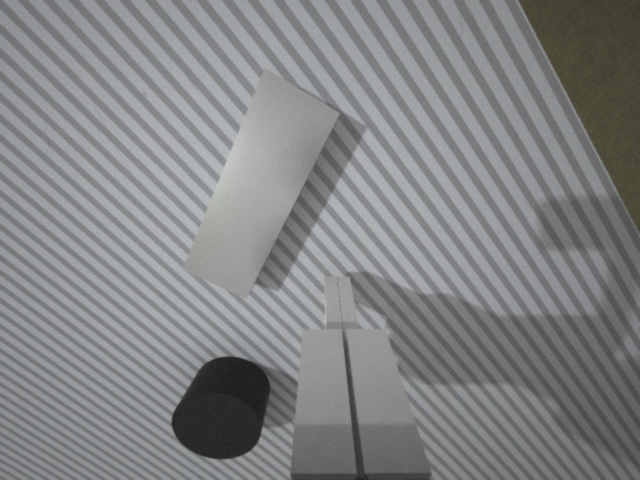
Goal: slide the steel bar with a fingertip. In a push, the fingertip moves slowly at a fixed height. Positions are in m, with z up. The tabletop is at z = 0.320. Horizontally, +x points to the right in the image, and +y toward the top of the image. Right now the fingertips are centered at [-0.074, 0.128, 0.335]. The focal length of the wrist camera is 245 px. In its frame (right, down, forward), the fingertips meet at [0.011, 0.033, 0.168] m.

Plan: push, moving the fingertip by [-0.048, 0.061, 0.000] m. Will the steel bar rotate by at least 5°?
No.
